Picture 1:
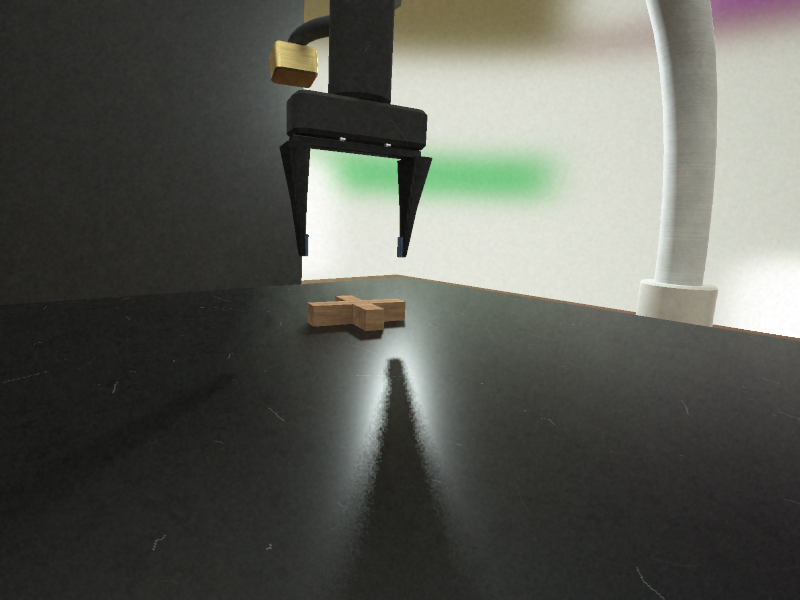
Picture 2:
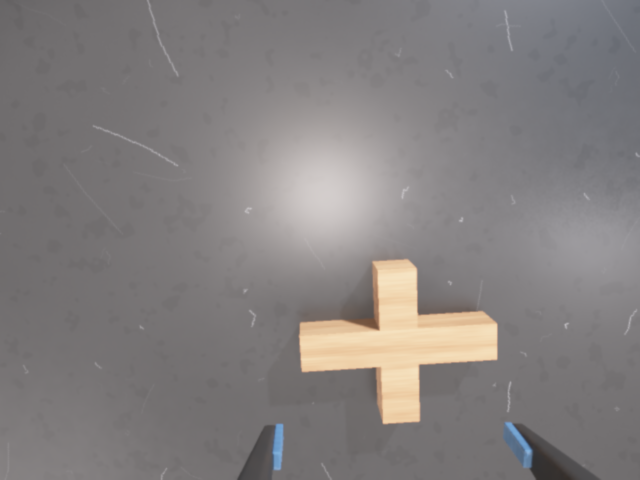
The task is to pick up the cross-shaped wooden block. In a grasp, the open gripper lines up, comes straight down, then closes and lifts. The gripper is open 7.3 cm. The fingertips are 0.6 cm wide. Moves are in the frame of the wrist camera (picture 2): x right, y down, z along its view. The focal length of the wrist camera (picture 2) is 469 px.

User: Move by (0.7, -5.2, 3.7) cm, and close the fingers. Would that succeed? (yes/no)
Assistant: yes

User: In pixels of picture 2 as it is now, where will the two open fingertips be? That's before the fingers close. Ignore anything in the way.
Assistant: (308, 267) and (485, 268)

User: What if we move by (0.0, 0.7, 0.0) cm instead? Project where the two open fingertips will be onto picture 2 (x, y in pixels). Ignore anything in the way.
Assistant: (283, 452) and (503, 451)

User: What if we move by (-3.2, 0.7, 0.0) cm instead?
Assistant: (186, 454) and (407, 452)

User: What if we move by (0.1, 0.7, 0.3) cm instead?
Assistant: (285, 446) and (500, 445)

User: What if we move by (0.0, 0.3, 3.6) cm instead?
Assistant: (290, 403) and (468, 402)
